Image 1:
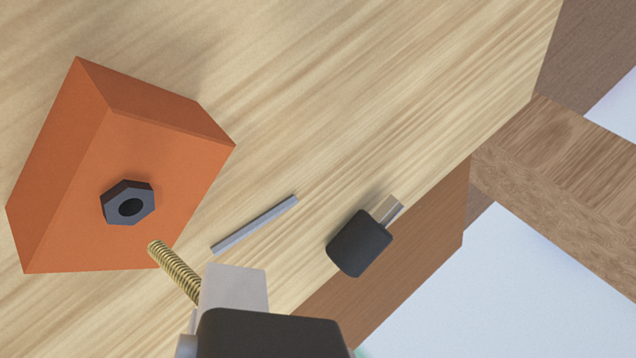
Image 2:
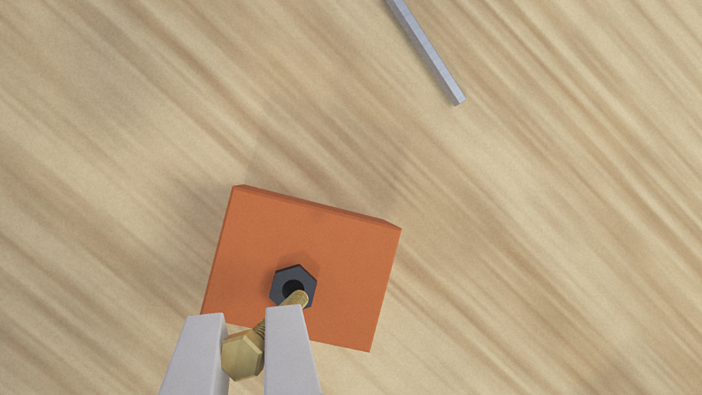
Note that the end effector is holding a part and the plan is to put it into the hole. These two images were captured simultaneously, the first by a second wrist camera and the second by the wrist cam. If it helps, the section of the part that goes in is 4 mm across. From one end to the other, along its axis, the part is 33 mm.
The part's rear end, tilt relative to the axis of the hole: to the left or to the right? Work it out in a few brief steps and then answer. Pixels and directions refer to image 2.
Leading end at x=299, y=298
30 mm back along its center line: x=246, y=352
If it were straight, that would be at x=301, y=355
The difference has a component of 55.7 px to the left
At about 6.79 px/mm, that's 55.7 / 6.79 = 8.2 mm
Its rear end leans asin(8.2 / 30) = 16° that way, so its leading end points to the right
Answer: Left
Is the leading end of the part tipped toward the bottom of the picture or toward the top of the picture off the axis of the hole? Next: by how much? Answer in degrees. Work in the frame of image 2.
Down, 1°
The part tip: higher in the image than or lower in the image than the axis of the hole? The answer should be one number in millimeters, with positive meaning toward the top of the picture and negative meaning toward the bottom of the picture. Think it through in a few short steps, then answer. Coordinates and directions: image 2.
Leading end at x=299, y=298, hole at x=293, y=290
Gap along the axis ≈ 11.8 mm
Pushed straight in, it lands at x=299, y=284
Its miss has a component of 5.2 px toward the top of the picture
Scale that way ≈ 4.02 px/mm
Offset = 5.2 / 4.02 = 1.3 mm
Answer: 1.3
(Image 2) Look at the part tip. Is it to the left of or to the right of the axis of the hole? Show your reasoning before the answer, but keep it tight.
Leading end at x=299, y=298, hole at x=293, y=290
Gap along the axis ≈ 11.8 mm
Pushed straight in, it lands at x=299, y=284
Its miss has a component of 6.3 px to the right
Scale that way ≈ 4.1 px/mm
Offset = 6.3 / 4.1 = 1.5 mm
Answer: Right
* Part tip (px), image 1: x=155, y=246
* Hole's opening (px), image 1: x=131, y=207
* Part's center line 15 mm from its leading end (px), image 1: x=189, y=282
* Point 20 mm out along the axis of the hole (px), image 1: x=166, y=270
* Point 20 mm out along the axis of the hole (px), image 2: x=292, y=316
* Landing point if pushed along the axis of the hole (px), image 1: x=135, y=211
